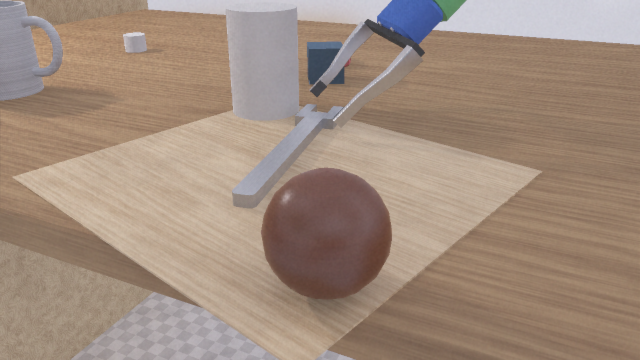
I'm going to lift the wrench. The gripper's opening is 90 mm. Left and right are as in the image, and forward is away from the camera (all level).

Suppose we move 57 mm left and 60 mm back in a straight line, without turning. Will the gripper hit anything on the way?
Yes
